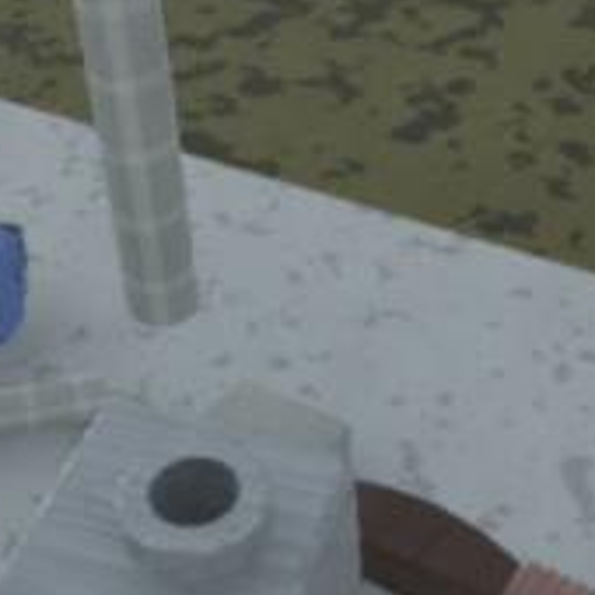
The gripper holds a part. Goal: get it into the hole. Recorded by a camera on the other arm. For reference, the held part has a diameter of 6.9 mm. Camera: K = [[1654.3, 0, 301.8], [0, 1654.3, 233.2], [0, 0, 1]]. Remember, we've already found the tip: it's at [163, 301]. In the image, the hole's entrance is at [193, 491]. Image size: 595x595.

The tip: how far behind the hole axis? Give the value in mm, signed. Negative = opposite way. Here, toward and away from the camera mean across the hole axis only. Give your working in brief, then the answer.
Tip at [163, 301], hole at [193, 491]
Gap along the axis ≈ 27.1 mm
Pushed straight in, it lands at [193, 491]
Its miss has a component of 0.7 px toward the viewer
Scale that way ≈ 7.25 px/mm
Offset = 0.7 / 7.25 = 0.1 mm
=> -0.1
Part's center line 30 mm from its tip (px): [122, 33]
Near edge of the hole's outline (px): [199, 526]
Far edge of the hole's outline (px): [188, 457]
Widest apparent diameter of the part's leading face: 73 px
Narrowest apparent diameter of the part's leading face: 49 px
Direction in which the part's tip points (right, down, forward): [0.06, 0.76, 0.65]
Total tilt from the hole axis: 0°
